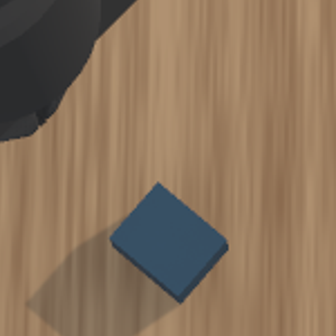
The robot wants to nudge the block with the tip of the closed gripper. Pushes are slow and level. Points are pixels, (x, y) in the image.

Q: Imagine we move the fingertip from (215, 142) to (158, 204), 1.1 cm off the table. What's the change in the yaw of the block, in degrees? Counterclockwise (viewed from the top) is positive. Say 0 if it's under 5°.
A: 29
